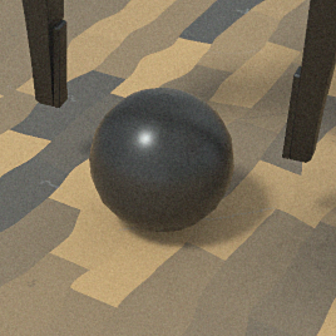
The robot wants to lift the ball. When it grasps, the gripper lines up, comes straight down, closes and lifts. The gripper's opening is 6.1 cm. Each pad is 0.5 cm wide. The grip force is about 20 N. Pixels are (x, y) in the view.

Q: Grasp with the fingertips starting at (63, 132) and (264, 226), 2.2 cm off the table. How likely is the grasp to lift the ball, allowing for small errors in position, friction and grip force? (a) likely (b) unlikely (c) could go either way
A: b
